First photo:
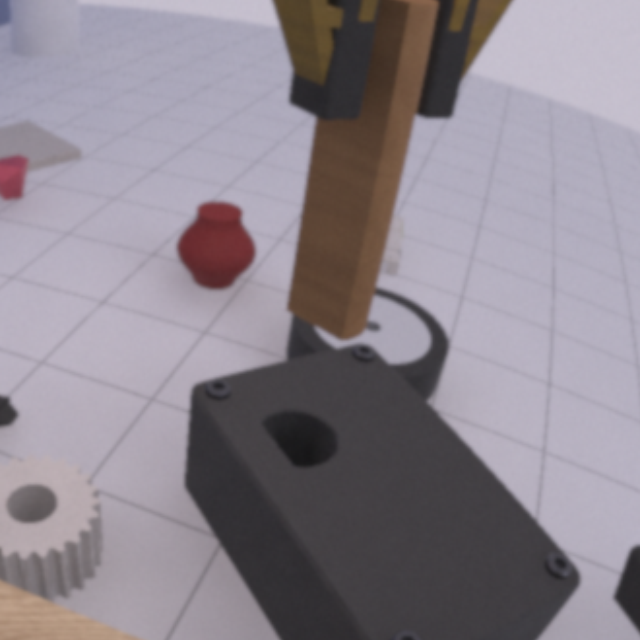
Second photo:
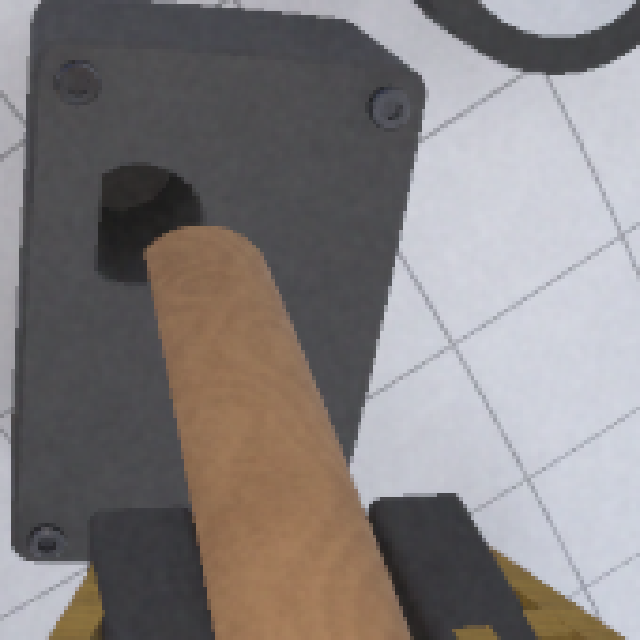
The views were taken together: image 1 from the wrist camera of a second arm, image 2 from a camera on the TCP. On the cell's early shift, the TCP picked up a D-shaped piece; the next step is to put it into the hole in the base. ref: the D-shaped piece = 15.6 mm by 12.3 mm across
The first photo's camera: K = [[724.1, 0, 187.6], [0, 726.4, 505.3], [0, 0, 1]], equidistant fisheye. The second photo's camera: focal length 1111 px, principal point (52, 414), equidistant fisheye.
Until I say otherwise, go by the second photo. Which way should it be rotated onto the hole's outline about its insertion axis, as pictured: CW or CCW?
CW
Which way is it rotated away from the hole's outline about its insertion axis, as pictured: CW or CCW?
CCW
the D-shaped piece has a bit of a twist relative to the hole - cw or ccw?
ccw
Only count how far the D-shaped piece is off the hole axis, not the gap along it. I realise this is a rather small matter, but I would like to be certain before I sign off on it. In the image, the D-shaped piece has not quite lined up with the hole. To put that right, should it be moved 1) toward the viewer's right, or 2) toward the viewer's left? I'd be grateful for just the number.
2
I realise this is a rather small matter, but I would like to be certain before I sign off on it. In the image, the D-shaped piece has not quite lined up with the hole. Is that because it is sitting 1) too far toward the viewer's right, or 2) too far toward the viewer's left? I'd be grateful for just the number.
1
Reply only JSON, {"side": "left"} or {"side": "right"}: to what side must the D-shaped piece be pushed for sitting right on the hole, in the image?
{"side": "left"}
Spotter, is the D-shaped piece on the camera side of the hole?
Yes
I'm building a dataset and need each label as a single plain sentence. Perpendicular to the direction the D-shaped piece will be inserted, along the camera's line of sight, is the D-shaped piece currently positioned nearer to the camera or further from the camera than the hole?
It is positioned nearer to the camera.
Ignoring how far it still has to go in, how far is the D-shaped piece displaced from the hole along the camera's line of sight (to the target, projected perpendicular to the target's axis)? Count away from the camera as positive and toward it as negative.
-2.1 mm
